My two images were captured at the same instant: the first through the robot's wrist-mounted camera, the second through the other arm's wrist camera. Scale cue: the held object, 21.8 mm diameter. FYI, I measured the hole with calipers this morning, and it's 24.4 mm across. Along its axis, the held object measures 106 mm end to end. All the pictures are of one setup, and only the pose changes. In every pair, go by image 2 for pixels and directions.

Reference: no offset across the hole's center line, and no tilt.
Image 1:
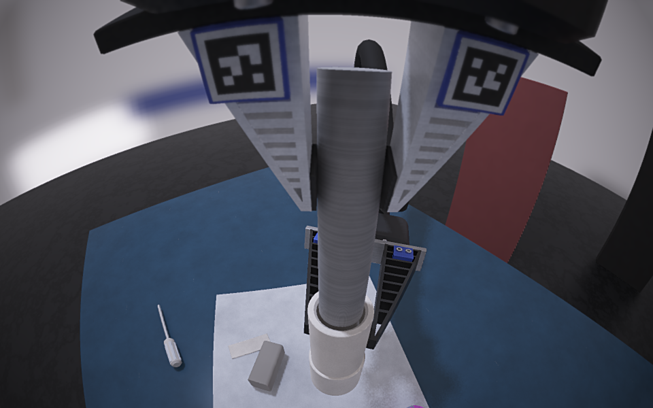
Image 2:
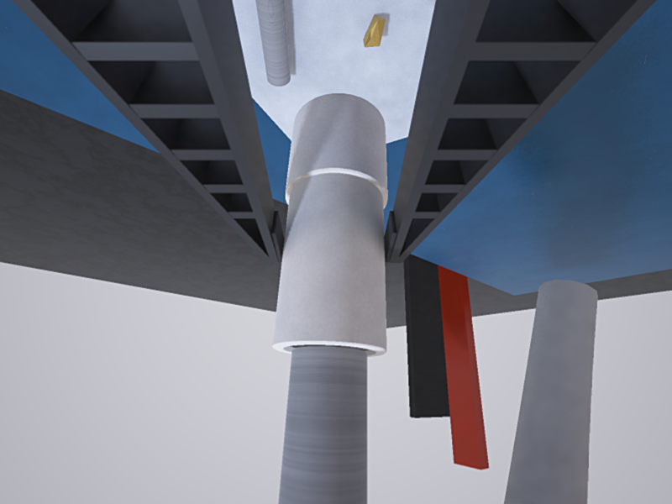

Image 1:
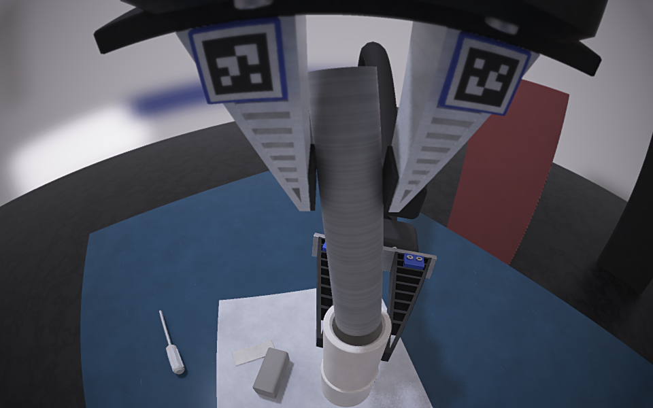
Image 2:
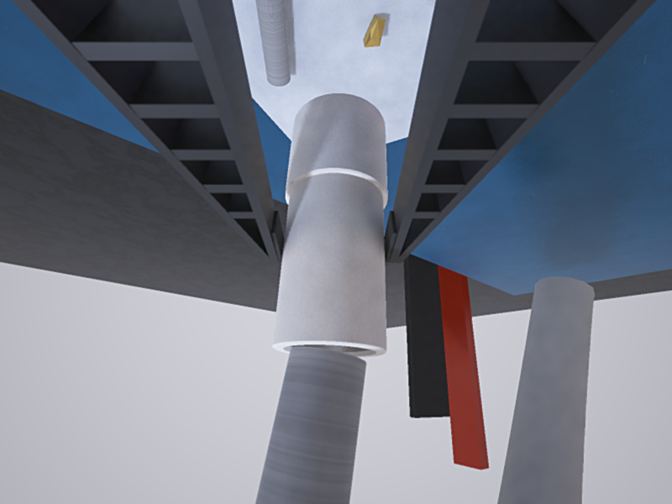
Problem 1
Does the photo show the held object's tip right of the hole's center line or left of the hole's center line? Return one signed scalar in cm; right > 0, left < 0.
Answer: -0.03
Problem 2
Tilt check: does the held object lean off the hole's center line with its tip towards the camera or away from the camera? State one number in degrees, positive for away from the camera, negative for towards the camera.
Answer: +3
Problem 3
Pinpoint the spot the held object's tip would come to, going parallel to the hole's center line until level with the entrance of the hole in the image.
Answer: [328, 350]
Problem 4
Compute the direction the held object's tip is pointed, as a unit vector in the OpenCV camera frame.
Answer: [0.17, -0.88, 0.45]

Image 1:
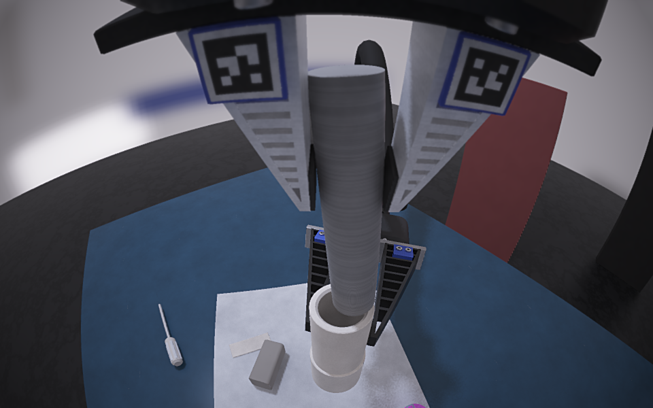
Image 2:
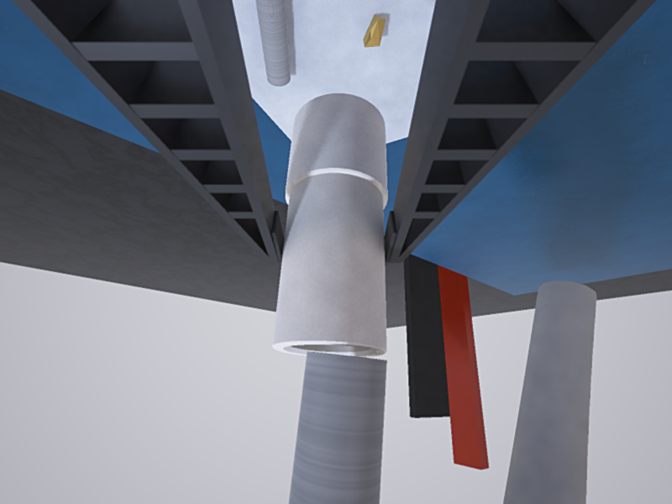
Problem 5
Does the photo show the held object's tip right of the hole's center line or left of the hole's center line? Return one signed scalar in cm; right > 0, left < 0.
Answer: +0.48
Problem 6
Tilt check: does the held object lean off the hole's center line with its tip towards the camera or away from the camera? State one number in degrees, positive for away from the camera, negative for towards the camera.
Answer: -7
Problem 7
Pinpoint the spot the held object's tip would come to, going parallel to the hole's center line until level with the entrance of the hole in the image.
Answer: [346, 349]
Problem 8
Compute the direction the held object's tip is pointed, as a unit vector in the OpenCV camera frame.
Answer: [0.10, -0.95, 0.28]
